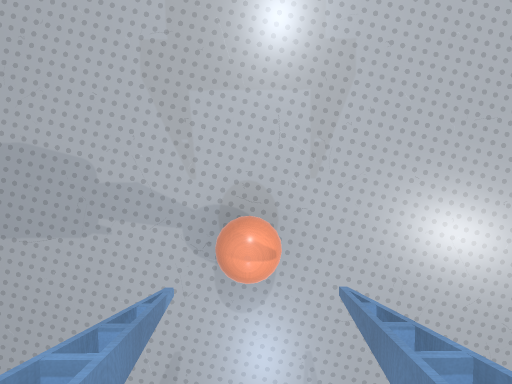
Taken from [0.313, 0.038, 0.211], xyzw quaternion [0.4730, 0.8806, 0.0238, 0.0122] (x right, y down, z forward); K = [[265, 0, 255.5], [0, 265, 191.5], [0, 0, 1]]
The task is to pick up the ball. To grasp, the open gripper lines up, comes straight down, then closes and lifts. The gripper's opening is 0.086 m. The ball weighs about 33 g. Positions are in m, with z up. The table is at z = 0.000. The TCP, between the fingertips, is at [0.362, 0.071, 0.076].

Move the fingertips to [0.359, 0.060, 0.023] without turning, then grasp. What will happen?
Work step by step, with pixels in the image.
Open fingertips: [187, 248] and [306, 248]
Their height above the table: 0.023 m
Way in: clear.
The fingers overlap it by 0.024 m from their tips.
Width at the pads: 0.046 m
Once gripped, the pads press on it head-on.
Weight: about 33 g
Center of mass: [248, 248], 0.000 m horizontally from the middle of where it's gripped
The pads can hold that.
Answer: It's held firmly, and lifts cleanly.

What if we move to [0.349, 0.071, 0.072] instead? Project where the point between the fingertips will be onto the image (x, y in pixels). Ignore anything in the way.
[270, 267]

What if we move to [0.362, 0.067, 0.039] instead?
[251, 263]

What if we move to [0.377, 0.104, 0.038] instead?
[285, 311]

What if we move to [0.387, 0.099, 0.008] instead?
[269, 300]

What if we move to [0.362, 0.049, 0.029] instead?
[230, 245]

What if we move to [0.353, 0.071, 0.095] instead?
[267, 292]
